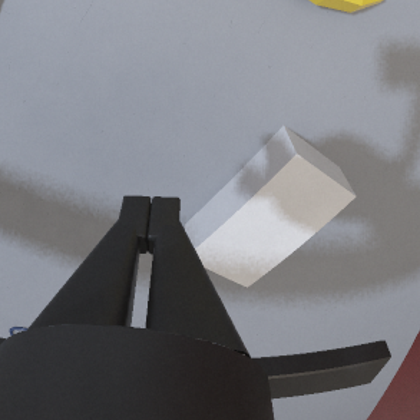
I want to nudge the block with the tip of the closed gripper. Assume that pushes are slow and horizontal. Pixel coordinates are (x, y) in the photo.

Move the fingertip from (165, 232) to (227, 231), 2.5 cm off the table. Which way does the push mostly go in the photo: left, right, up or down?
right

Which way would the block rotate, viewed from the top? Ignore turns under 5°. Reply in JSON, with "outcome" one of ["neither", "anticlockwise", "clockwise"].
{"outcome": "anticlockwise"}
